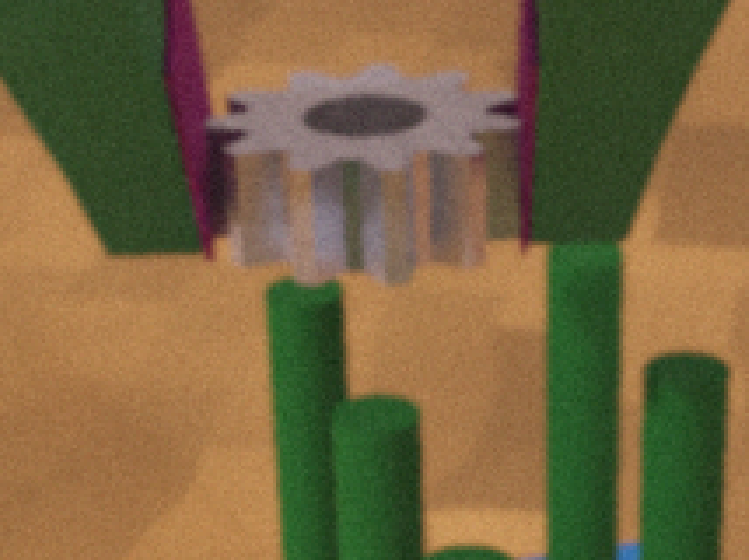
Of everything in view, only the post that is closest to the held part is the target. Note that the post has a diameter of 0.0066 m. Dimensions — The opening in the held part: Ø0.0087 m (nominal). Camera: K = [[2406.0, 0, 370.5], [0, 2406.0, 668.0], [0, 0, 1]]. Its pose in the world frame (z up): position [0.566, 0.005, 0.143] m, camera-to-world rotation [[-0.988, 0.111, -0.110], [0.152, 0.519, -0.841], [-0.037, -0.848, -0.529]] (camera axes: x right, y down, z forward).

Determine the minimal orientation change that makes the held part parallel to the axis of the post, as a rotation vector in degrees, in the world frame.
[0, 0, 0]

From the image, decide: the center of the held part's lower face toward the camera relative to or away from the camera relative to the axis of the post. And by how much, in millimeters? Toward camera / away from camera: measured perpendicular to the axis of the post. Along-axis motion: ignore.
Toward, 0.6 mm

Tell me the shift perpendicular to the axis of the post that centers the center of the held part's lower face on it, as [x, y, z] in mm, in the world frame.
[-0.1, -0.6, 0.0]

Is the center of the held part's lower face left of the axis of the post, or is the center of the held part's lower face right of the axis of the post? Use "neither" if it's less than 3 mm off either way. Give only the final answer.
neither

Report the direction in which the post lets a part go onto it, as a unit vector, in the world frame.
[0.00, 0.00, -1.00]

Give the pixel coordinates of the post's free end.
[377, 413]

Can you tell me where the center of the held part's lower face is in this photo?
[369, 226]

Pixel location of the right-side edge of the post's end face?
[421, 411]

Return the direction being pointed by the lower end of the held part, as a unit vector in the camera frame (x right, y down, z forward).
[0.04, 0.85, 0.53]

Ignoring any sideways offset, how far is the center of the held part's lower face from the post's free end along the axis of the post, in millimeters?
14.9 mm

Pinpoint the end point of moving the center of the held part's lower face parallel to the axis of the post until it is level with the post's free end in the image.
[376, 417]

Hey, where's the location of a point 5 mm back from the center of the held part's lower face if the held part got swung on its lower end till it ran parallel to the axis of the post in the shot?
[366, 158]

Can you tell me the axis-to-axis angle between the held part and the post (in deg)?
0°
